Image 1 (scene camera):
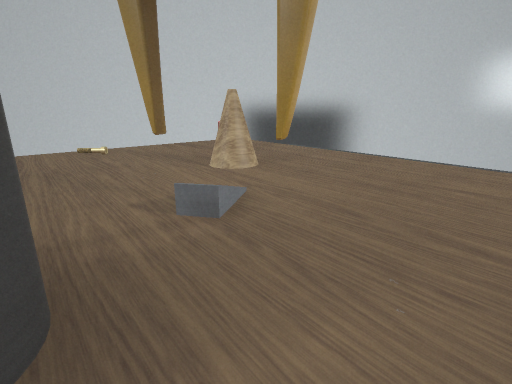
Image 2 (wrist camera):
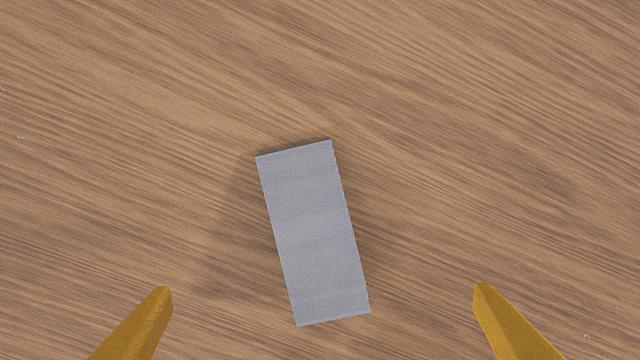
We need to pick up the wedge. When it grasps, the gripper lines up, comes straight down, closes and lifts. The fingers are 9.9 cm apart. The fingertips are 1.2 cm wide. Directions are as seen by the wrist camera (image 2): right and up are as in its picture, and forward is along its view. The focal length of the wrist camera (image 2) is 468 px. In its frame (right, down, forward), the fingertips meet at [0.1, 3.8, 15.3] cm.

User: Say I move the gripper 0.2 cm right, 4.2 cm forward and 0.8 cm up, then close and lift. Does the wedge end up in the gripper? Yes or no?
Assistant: Yes

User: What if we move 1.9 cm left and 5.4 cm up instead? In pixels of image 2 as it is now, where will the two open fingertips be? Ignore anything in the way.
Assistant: [113, 135] and [415, 131]

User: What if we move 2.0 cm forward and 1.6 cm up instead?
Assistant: [188, 241] and [455, 237]

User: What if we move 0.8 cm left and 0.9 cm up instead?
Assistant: [148, 270] and [450, 266]

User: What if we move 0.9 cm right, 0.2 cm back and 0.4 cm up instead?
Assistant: [197, 287] and [503, 284]
